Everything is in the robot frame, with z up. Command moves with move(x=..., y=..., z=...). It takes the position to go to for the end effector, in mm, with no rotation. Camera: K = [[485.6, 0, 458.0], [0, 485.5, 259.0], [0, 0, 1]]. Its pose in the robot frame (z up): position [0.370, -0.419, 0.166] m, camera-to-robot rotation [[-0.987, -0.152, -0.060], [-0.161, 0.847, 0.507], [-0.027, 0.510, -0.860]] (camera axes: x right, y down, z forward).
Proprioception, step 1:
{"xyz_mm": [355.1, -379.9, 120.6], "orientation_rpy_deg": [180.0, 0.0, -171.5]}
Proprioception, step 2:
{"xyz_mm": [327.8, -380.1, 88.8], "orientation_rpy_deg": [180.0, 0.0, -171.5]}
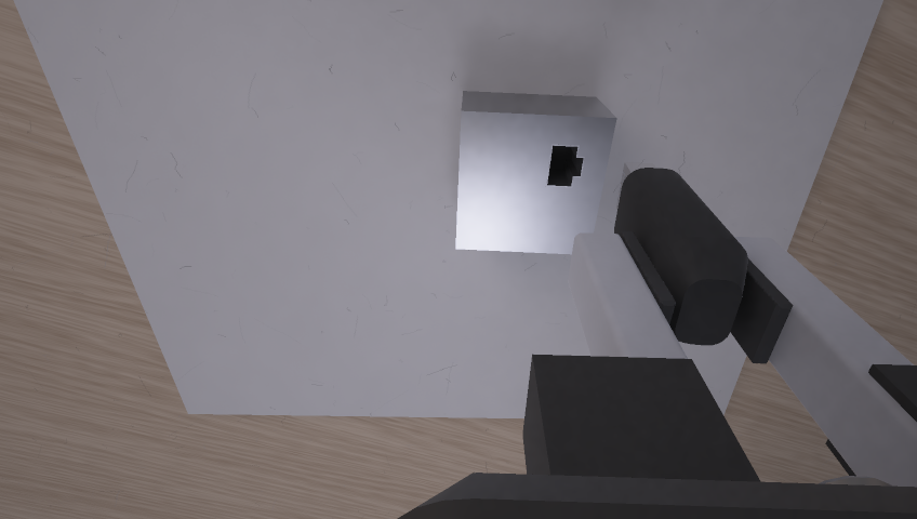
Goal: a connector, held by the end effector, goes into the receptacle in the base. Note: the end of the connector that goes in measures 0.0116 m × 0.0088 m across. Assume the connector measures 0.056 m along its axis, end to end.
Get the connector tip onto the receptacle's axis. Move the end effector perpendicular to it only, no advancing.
move(x=339.5, y=-373.2, z=88.8)
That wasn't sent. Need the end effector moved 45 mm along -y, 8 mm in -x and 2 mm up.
move(x=319.8, y=-425.1, z=90.8)
